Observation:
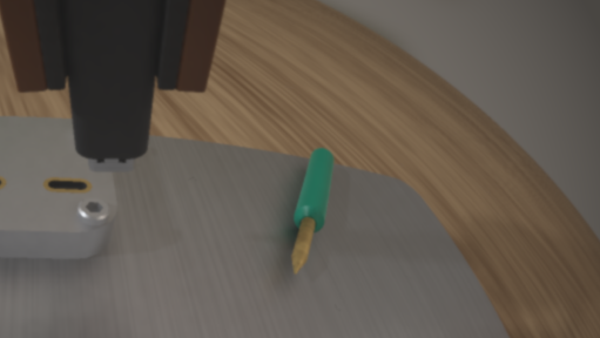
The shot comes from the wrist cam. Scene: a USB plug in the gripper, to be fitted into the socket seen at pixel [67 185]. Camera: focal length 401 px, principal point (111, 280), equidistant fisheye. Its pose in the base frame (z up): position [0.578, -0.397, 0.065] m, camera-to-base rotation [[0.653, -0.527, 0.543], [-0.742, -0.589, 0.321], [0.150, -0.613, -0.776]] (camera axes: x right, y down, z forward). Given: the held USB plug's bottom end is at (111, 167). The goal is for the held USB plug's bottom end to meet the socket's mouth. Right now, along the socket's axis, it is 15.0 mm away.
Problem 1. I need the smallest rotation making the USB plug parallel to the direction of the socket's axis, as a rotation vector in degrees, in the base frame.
[-4, 18, 0]
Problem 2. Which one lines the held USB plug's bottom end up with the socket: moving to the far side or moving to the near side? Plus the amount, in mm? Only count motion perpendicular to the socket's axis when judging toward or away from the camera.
far side, 11.9 mm
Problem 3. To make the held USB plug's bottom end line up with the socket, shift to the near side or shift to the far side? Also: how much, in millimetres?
far side, 11.9 mm
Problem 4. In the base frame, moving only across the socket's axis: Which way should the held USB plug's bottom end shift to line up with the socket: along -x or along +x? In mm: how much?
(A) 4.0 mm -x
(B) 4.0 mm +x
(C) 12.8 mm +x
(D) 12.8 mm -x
B
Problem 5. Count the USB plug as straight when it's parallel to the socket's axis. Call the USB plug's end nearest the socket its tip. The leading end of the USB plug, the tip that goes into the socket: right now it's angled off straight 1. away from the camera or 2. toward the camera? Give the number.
1
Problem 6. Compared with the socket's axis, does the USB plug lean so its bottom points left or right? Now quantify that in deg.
right, 7.7°
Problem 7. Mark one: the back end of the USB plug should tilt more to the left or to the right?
right
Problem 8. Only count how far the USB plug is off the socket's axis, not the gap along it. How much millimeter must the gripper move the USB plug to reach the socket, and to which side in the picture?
8.2 mm to the left
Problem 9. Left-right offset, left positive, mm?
-8.2 mm
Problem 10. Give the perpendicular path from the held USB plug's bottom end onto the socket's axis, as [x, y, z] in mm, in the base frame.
[4.0, 13.9, 0.0]
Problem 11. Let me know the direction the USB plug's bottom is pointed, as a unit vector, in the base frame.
[0.30, 0.07, -0.95]
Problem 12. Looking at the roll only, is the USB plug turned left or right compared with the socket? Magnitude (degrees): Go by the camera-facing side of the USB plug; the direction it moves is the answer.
left, 4.0°
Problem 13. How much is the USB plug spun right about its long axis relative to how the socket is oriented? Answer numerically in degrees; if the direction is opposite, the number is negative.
-4.0
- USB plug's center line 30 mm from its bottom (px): (111, 22)
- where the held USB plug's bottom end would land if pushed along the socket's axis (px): (100, 225)
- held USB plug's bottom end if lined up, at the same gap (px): (73, 128)
